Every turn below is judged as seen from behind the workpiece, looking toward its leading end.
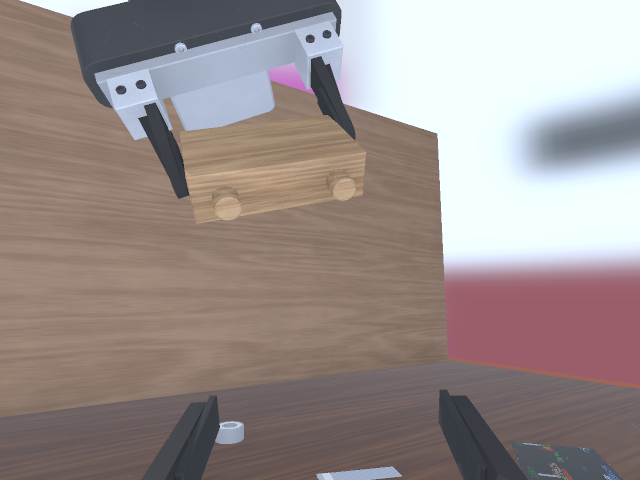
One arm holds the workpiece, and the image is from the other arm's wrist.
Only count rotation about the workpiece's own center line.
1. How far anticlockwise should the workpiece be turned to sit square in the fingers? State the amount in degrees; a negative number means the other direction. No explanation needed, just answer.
-10

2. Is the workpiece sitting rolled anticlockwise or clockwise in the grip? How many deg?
10 degrees anticlockwise
